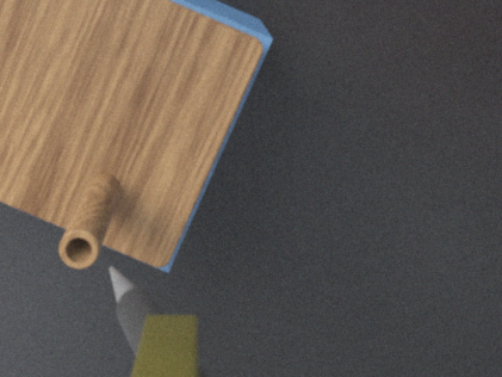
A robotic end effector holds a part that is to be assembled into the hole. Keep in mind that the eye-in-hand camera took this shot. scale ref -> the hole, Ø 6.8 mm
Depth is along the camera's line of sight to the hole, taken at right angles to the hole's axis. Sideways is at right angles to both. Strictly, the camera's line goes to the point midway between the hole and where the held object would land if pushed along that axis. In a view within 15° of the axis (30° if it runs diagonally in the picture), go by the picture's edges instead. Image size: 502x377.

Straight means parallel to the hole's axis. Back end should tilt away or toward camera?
away
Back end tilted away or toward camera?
toward
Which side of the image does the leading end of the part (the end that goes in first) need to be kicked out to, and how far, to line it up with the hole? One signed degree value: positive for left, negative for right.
-10°
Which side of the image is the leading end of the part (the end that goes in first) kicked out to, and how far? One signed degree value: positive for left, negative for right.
10°
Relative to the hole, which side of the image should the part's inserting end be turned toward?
Right
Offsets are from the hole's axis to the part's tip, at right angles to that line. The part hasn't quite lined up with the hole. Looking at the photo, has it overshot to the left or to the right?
It has overshot to the right.
